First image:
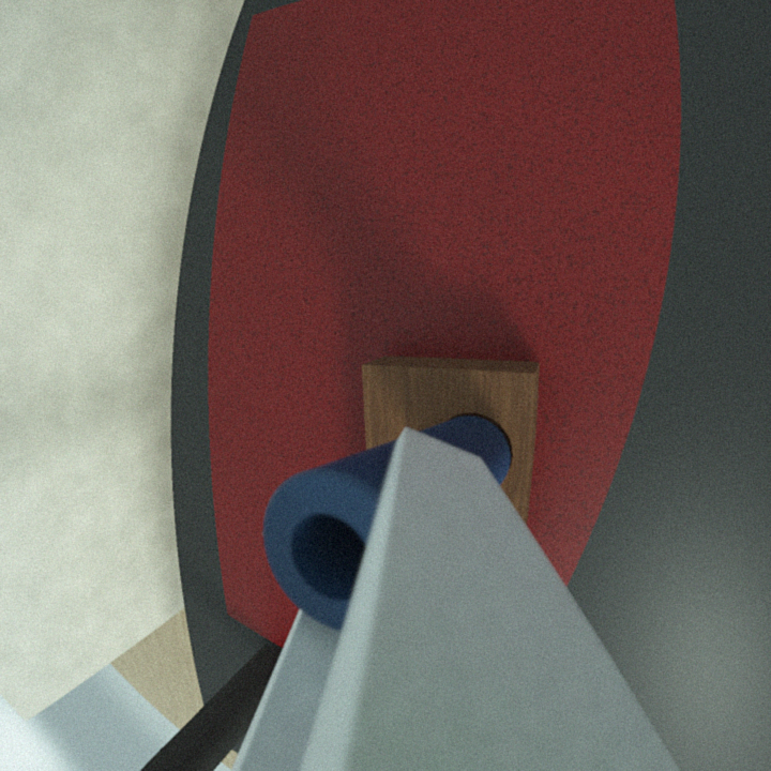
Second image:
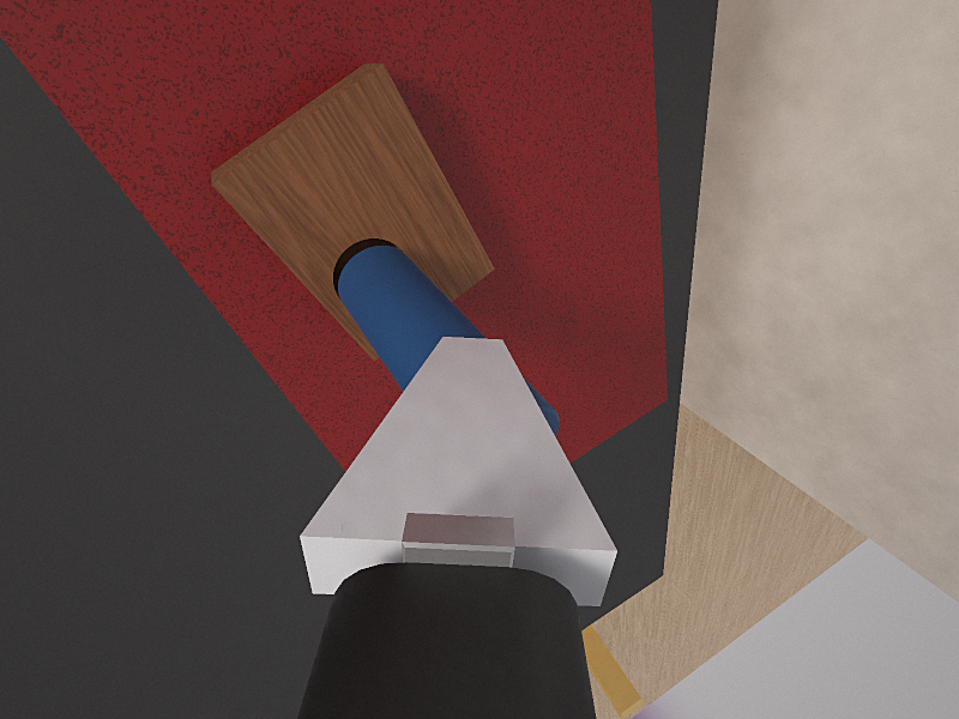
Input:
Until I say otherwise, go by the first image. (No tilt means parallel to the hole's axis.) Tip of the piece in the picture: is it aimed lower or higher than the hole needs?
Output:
lower
